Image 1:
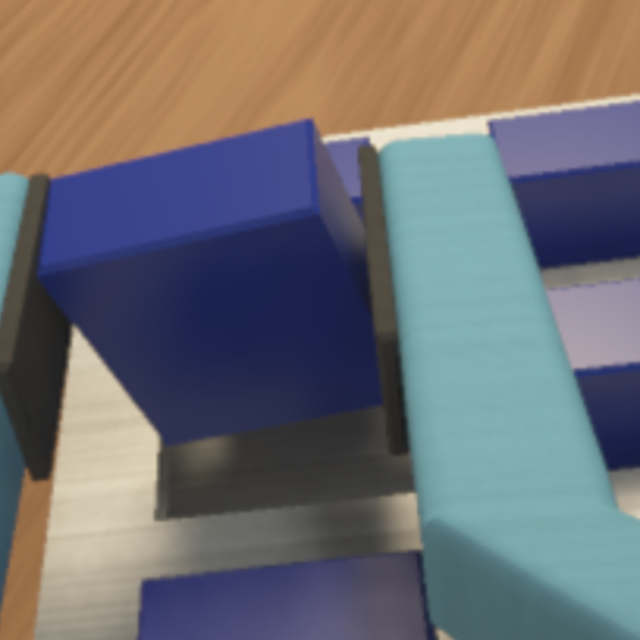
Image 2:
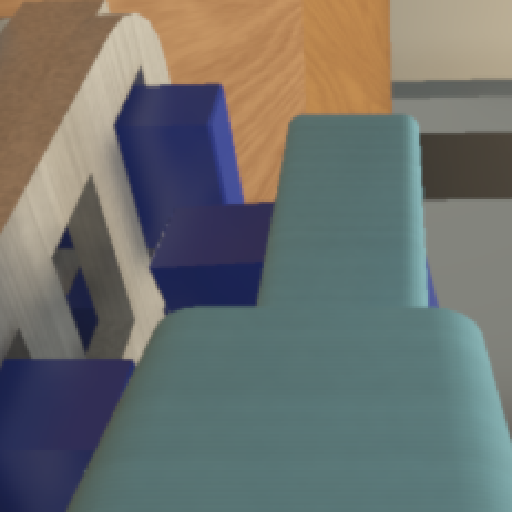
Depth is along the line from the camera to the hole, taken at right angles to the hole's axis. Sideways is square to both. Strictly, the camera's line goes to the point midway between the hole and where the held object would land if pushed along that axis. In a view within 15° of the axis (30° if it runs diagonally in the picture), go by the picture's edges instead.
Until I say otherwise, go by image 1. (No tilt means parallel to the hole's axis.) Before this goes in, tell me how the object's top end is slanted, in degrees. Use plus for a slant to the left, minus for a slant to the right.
+9°
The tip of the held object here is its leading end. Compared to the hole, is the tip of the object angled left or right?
Right.
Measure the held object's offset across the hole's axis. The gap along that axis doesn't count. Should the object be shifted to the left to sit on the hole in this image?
Yes
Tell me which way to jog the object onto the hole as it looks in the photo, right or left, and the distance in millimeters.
Left, 1 millimeter
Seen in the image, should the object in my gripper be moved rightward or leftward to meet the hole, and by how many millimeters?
Leftward, 1 mm
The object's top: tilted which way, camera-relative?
Toward the camera.
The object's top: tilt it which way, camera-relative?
Away from the camera.
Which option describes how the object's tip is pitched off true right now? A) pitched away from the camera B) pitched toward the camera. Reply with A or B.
A
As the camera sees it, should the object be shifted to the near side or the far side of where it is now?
the far side
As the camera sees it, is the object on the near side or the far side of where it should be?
the near side
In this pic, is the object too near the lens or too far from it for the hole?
Too near
